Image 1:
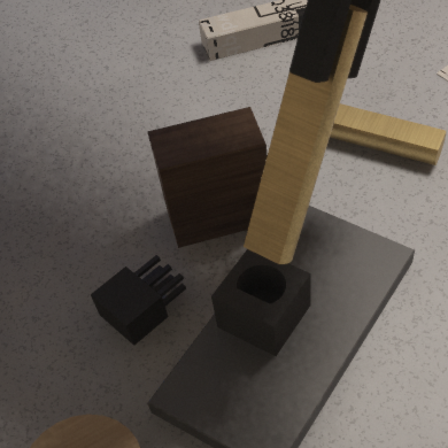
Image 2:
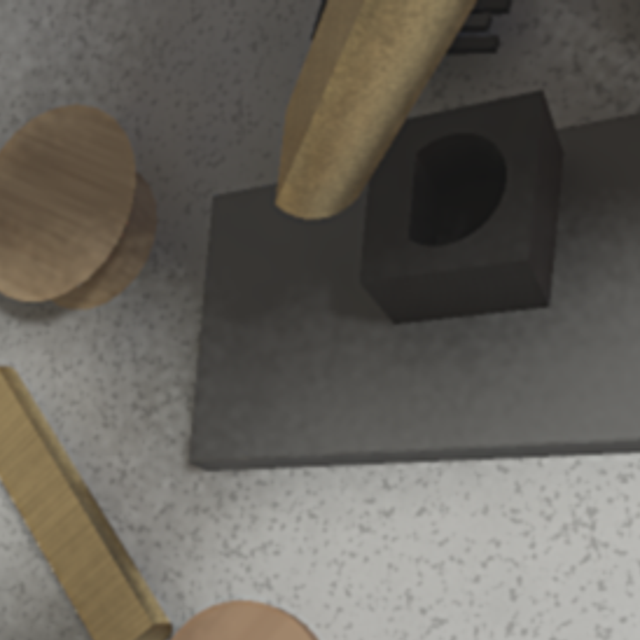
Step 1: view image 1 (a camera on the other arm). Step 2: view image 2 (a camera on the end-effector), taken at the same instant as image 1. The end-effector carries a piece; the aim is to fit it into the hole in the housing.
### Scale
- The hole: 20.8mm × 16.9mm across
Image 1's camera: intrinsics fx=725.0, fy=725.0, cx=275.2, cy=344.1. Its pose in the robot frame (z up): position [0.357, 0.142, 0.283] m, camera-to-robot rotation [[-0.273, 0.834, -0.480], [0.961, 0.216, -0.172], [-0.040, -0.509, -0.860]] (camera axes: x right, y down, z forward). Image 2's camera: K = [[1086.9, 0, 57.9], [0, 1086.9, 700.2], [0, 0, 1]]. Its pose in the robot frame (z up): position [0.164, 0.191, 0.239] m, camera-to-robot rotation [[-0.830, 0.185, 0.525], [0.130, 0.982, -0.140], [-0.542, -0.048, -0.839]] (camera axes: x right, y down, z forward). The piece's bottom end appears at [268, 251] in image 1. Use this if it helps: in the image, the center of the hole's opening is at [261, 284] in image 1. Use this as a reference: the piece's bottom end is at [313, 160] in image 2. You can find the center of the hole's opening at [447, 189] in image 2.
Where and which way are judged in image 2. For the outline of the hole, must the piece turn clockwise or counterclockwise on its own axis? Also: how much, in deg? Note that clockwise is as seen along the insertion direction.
Counterclockwise, 1.5 deg

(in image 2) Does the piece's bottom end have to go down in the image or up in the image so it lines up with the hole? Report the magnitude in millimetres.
Up, 11 mm

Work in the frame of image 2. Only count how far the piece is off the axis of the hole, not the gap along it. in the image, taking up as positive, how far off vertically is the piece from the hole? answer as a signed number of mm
-11 mm

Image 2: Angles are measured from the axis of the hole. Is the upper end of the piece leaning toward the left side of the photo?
No

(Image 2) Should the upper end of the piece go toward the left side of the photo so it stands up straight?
Yes

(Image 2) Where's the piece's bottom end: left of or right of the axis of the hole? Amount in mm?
Left, 11 mm

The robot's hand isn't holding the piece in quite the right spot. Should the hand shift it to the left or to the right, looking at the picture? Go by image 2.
It should shift it to the right.

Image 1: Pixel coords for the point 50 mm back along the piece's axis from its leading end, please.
[306, 114]

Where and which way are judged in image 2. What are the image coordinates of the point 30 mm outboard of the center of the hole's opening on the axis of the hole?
[402, 107]

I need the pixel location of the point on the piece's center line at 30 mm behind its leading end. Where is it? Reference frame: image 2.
[365, 50]

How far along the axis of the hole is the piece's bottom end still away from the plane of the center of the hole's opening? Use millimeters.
41 mm

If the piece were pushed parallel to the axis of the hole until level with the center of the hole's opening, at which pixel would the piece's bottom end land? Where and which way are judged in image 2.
[387, 260]

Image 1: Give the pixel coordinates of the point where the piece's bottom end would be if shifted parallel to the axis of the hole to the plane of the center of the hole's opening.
[273, 314]

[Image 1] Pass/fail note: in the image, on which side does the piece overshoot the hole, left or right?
Right

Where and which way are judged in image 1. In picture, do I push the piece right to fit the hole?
No
